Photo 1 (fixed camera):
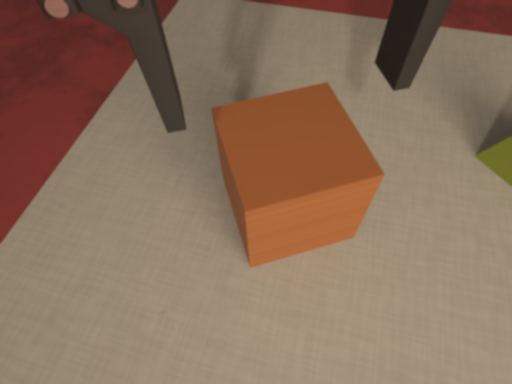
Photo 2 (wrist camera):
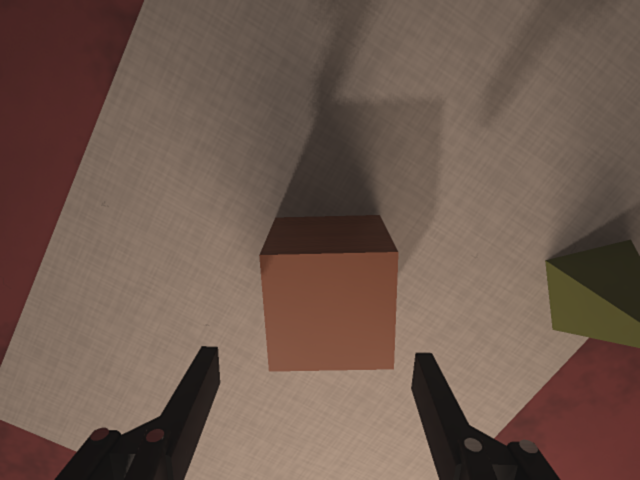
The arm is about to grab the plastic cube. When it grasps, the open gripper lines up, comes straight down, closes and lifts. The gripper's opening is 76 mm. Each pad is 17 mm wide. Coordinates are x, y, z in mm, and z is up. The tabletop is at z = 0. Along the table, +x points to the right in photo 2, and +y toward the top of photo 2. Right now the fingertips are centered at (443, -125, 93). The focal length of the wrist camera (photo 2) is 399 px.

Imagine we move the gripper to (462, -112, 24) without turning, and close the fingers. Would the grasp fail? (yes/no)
yes
